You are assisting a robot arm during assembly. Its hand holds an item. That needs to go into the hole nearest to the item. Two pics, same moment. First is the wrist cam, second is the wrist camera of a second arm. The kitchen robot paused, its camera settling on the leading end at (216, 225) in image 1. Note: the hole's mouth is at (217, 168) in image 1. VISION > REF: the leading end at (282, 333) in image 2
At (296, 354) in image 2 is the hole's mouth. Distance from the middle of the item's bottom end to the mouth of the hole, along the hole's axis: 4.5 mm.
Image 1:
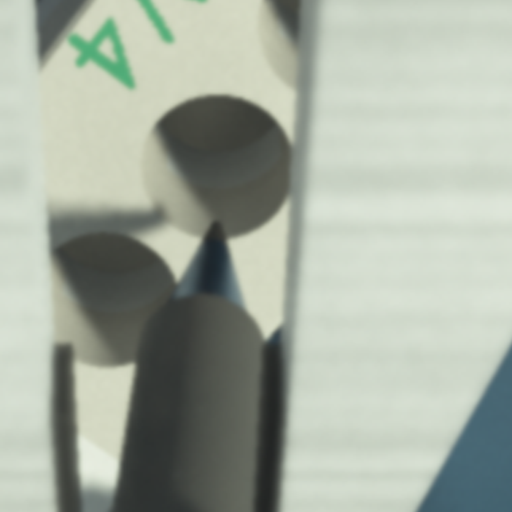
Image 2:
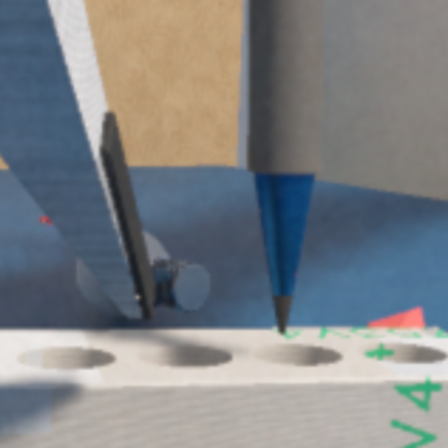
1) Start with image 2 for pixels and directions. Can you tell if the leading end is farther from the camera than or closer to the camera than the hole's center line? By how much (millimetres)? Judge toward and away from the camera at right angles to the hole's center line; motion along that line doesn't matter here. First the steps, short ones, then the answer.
Image 2: leading end at (282, 333), hole at (296, 354)
Image 1: leading end at (216, 225), hole at (217, 168)
Let g be the gap along the axis, d the offset away from image 2's camera, and s the offset to the right in image 2
s ≈ -2.8 mm
In image 2 it looks 3.5 mm out along the axis: 0.97 g + 0.23 d = 3.5
In image 1 it looks 6.0 mm out along the axis: 0.4 g - 0.72 d - 0.56 s = 6.0
Solving: g = 4.5 mm, d = -3.7 mm
=> Closer, 3.7 mm
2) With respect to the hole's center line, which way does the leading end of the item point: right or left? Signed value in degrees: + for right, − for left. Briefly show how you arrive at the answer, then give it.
Leading end at (282, 333)
50 mm back along its center line: (285, 46)
If it were straight, that would be at (295, 46)
The difference has a component of 9.6 px left
At about 5.92 px/mm, that's 9.6 / 5.92 = 1.6 mm
Its back end leans asin(1.6 / 50) = 2° that way, so its leading end points right
=> 2
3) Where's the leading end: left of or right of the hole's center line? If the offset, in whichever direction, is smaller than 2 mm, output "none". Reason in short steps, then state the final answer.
Leading end at (282, 333), hole at (296, 354)
Gap along the axis ≈ 4.5 mm
Pushed straight in, it lands at (281, 358)
Its miss has a component of 15.7 px left
Scale that way ≈ 5.6 px/mm
Offset = 15.7 / 5.6 = 2.8 mm
=> Left
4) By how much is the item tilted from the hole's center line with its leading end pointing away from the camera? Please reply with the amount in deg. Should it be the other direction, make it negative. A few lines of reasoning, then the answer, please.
If it were straight, the item would be seen about 78° from end-on
It's seen about 79° from end-on
Its back end leans 79 - 78 = 1° farther from the camera, so its leading end points closer to the camera
=> -1
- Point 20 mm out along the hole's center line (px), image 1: (215, 249)
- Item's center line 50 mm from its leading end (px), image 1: (189, 463)
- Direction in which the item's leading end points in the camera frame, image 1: [0.07, -0.60, 0.79]
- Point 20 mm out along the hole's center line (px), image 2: (302, 245)
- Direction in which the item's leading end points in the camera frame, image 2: [-0.02, 0.98, 0.18]
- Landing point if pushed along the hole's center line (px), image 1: (216, 208)
